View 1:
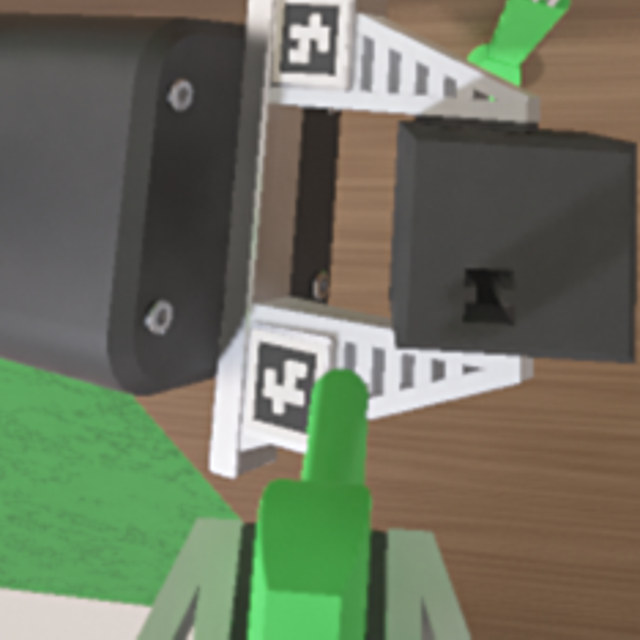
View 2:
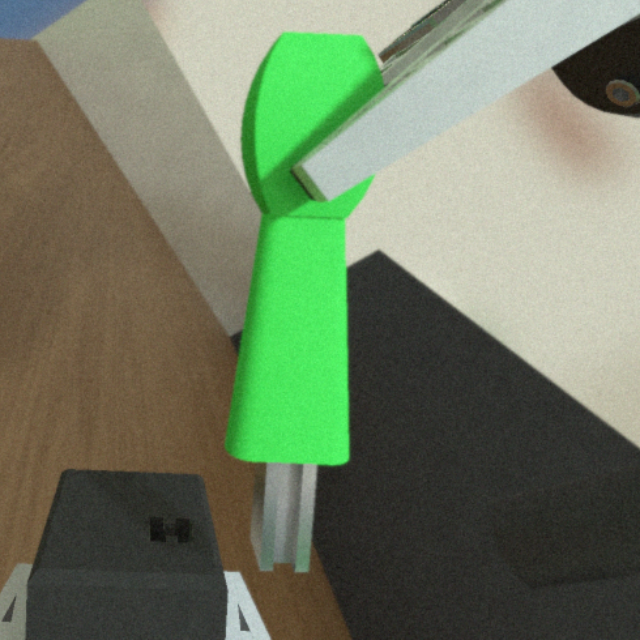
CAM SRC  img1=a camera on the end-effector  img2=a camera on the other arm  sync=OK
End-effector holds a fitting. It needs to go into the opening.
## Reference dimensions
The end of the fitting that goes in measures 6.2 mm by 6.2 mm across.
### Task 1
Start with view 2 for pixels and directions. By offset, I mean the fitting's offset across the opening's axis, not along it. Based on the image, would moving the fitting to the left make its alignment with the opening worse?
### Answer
No
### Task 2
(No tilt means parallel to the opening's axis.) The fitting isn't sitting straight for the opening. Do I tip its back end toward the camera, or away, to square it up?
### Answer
Away
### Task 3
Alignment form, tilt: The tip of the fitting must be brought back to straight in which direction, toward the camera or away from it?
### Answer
The tip must be brought back 1.9° toward the camera.
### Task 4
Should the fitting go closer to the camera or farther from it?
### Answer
Farther
